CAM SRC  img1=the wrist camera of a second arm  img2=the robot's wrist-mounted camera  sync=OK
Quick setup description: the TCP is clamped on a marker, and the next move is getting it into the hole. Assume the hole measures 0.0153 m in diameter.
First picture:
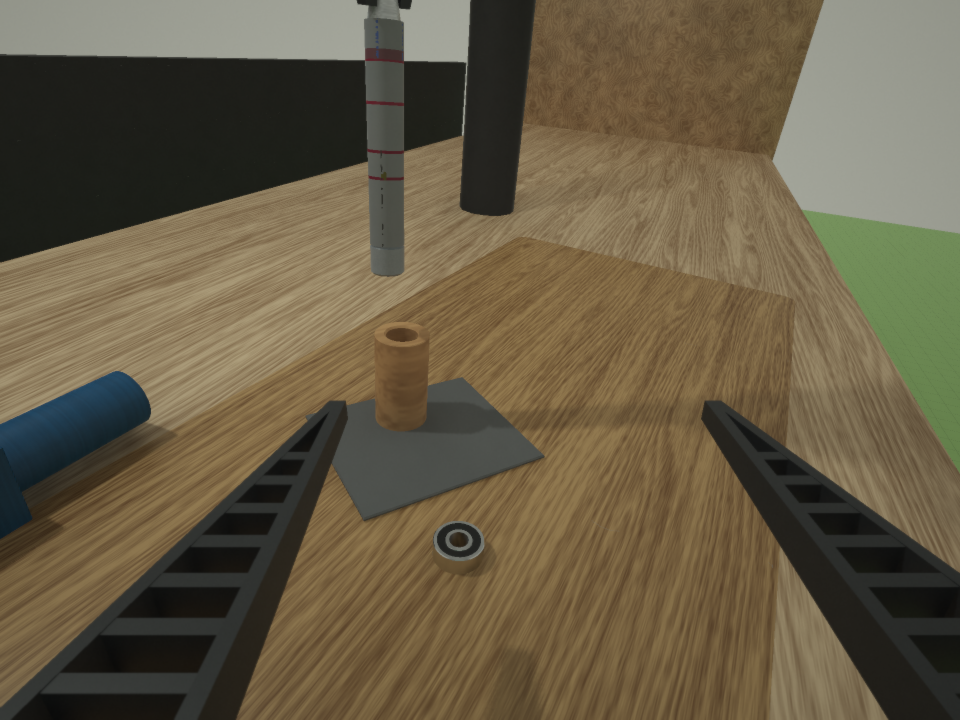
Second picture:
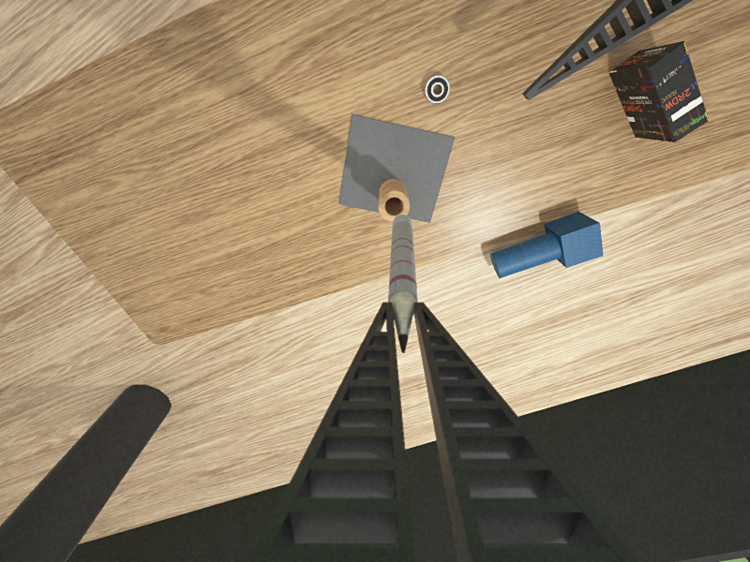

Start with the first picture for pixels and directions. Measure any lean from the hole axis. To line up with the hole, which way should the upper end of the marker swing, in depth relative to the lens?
Toward the lens

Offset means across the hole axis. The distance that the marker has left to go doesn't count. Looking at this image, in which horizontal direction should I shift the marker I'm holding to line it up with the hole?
To the right.

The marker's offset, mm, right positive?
-6.8 mm

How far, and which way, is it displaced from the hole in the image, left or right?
6.8 mm left
